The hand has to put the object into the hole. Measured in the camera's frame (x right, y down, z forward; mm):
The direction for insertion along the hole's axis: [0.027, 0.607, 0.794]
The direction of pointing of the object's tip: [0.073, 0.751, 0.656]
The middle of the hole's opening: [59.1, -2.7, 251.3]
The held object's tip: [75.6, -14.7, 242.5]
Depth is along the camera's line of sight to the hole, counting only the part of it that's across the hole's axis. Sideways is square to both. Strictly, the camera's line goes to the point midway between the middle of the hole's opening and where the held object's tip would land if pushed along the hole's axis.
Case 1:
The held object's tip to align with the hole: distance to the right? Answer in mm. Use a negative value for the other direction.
-14.1
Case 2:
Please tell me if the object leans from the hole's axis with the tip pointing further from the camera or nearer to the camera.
nearer
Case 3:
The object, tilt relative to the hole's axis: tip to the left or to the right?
right
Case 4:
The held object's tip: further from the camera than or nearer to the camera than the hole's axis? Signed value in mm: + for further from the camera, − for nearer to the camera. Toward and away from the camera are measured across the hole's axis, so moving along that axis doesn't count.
10.2
